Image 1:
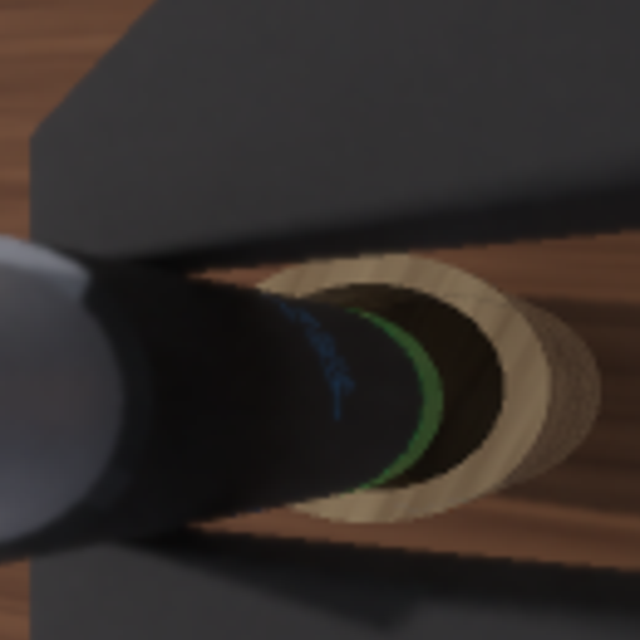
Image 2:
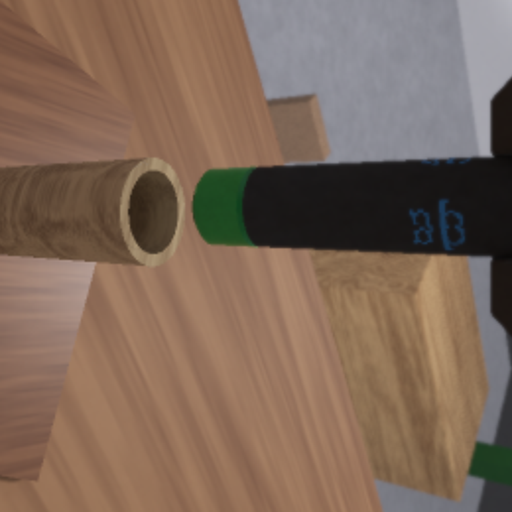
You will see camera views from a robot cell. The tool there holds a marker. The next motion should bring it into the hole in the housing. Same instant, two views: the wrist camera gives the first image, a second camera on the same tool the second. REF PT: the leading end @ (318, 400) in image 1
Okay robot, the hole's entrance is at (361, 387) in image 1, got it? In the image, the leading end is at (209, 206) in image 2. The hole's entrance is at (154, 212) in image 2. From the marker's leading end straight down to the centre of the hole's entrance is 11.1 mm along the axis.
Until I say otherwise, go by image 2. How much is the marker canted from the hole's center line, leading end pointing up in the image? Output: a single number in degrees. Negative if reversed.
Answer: 0
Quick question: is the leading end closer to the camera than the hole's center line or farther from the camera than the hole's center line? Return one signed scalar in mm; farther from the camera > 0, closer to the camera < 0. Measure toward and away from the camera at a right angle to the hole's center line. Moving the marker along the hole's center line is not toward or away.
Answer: 1.0
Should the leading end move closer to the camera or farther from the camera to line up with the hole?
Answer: closer
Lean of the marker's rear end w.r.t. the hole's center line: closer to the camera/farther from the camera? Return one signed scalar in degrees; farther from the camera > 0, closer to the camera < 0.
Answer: 1
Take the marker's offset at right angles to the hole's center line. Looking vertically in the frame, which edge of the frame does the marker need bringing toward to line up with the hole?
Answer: The bottom edge
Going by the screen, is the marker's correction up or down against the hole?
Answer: The correction is down on the screen.
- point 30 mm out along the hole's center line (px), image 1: (286, 385)
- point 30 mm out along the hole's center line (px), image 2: (312, 213)
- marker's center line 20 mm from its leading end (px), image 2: (322, 206)
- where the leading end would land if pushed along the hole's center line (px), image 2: (157, 206)
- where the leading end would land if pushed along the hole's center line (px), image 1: (343, 400)
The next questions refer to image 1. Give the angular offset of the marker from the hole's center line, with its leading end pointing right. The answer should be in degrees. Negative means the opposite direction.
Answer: 1
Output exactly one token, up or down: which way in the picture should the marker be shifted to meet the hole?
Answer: up
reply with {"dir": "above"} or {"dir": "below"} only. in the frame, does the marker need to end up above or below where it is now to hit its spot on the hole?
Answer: {"dir": "above"}
